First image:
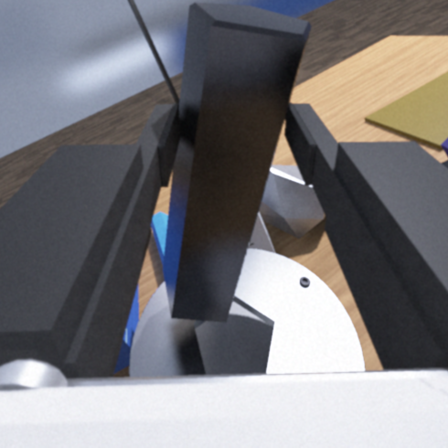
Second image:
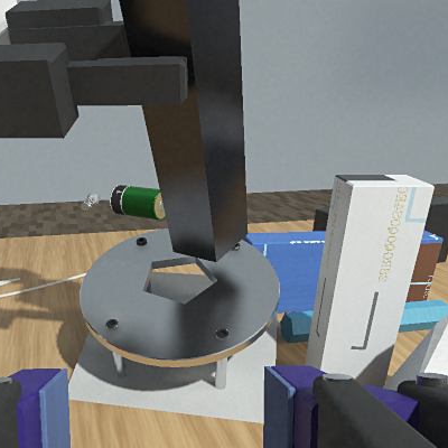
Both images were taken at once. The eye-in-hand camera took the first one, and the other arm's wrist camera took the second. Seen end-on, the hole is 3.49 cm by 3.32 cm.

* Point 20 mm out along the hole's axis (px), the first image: (235, 302)

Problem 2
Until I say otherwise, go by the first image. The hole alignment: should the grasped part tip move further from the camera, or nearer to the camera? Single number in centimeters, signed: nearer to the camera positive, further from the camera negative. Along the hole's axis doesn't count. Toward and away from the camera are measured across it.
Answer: 1.25

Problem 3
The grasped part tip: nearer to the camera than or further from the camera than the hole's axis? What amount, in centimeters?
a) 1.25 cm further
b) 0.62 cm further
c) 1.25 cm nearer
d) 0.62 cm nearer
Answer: a
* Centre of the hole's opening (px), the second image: (178, 277)
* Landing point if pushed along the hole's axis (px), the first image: (201, 308)
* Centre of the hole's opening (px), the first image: (235, 335)
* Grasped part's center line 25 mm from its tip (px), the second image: (202, 193)

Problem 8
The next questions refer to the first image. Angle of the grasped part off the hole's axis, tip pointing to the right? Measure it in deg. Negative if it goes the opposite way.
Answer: -9

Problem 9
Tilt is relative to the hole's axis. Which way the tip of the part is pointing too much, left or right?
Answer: It points too much to the left.
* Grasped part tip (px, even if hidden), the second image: (208, 236)
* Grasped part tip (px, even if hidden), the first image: (200, 286)

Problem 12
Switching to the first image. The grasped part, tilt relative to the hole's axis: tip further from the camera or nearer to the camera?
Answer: Further

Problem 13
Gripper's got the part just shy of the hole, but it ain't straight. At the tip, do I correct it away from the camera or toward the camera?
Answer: Toward
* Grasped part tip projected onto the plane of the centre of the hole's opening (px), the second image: (207, 260)
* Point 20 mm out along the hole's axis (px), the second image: (176, 242)
